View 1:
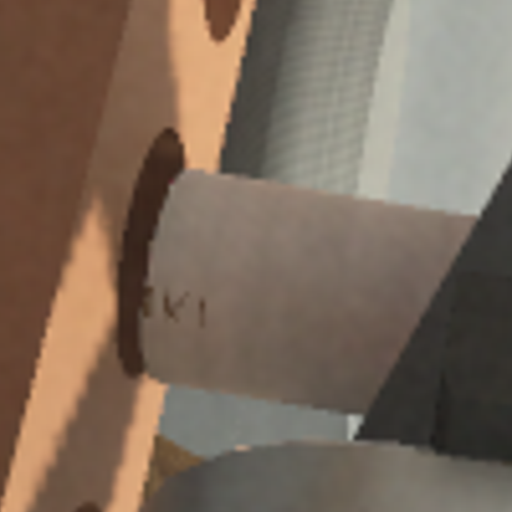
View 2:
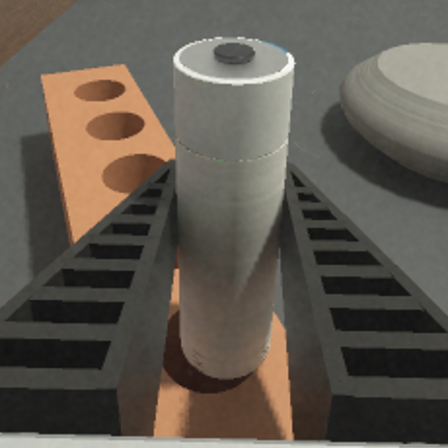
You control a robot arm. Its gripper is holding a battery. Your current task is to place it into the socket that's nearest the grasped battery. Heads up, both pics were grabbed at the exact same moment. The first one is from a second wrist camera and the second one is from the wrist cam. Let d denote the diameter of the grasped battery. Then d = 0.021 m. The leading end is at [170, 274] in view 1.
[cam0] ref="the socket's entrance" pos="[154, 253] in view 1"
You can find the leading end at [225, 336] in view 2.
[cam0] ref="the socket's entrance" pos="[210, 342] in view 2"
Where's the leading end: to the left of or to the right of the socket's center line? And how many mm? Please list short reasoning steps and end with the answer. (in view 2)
Leading end at [225, 336], socket at [210, 342]
Gap along the axis ≈ 1.1 mm
Pushed straight in, it lands at [225, 339]
Its miss has a component of 15.3 px to the right
Scale that way ≈ 4.3 px/mm
Offset = 15.3 / 4.3 = 3.6 mm
So: 3.6 mm right

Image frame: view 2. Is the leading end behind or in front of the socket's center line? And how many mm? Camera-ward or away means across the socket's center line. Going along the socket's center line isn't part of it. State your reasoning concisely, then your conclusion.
View 2: leading end at [225, 336], socket at [210, 342]
View 1: leading end at [170, 274], socket at [154, 253]
Let g be the gap along the axis, d the offset away from view 2's camera, and s the offset to the right in view 2
s ≈ 3.6 mm
In view 2 it looks 1.2 mm out along the axis: 0.6 g + 0.8 d - 0.02 s = 1.2
In view 1 it looks 1.8 mm out along the axis: 0.97 g + 0.15 d + 0.18 s = 1.8
Solving: g = 1.1 mm, d = 0.8 mm
So: 0.8 mm behind

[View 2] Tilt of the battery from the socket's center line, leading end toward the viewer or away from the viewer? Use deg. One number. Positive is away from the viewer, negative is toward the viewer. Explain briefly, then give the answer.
Leading end at [225, 336]
50 mm back along its center line: [231, 154]
If it were straight, that would be at [231, 154]
The difference has a component of 0.0 px away from the viewer
At about 2.92 px/mm, that's 0.0 / 2.92 = 0.0 mm
Its rear end leans asin(0.0 / 50) = 0° that way
So: 0
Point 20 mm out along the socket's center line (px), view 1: [363, 289]
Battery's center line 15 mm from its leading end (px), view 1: [322, 300]
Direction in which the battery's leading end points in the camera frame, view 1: [-0.99, -0.17, -0.01]
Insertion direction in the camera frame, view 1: [-0.99, -0.17, -0.01]
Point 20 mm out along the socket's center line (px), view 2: [211, 278]
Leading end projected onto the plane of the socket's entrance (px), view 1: [159, 272]

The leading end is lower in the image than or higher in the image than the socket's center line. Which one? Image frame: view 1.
Lower

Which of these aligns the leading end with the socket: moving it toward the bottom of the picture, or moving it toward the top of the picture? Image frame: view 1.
Up
